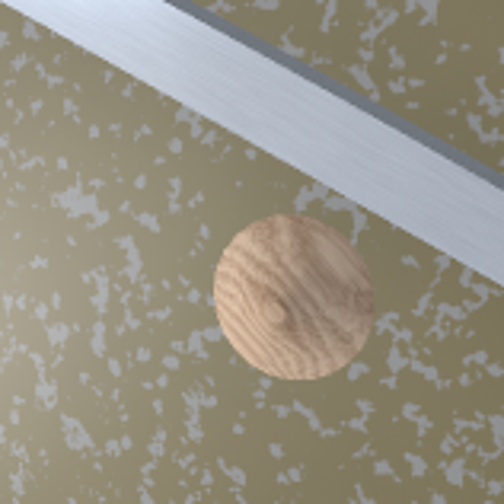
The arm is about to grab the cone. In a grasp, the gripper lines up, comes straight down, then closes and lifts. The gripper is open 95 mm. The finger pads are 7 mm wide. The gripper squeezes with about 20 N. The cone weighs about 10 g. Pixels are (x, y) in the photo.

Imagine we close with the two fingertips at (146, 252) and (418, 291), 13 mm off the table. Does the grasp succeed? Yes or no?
No
